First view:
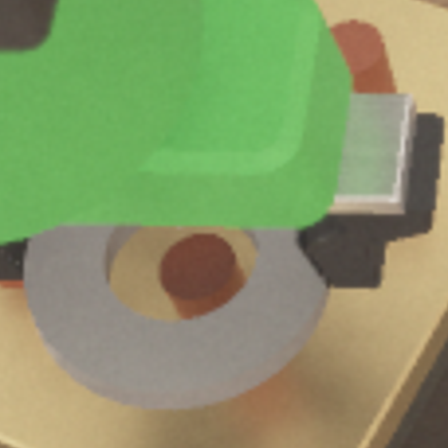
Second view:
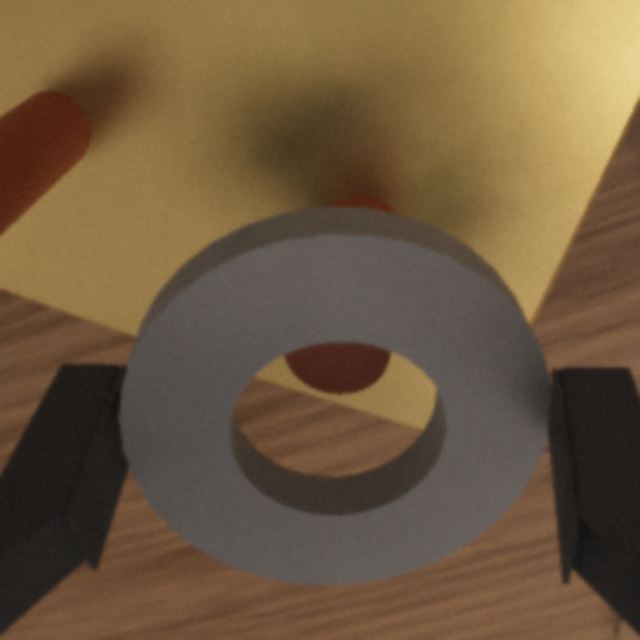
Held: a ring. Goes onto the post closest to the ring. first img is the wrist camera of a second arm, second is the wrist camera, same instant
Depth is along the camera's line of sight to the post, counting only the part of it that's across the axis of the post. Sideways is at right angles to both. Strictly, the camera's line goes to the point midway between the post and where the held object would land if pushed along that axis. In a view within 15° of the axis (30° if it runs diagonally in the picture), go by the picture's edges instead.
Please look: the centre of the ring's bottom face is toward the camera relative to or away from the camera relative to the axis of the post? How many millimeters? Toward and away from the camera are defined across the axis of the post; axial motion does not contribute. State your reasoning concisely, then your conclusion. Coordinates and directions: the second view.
The second view: leading end at x=334, y=397, post at x=336, y=349
The first view: leading end at x=185, y=274, post at x=196, y=266
Let g be the gap along the axis, d the offset away from the second view's camera, and s the offset to the right in the second view
s ≈ 1.0 mm
In the second view it looks 5.8 mm out along the axis: 0.54 g + 0.84 d - 0.01 s = 5.8
In the first view it looks -0.4 mm out along the axis: 0.55 g - 0.55 d - 0.63 s = -0.4
Solving: g = 4.5 mm, d = 4.0 mm
Answer: Away, 4.0 mm
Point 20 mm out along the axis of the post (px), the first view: x=166, y=209
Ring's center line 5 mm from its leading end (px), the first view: x=182, y=261
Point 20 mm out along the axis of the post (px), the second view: x=315, y=448
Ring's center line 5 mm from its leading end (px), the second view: x=337, y=421
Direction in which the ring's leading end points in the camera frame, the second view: [-0.17, -0.48, 0.86]
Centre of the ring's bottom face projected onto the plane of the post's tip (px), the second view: x=338, y=377
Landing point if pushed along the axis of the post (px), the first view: x=191, y=286
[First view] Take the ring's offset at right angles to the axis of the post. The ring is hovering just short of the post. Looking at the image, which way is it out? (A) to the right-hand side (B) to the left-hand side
B
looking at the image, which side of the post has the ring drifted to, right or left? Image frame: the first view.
left
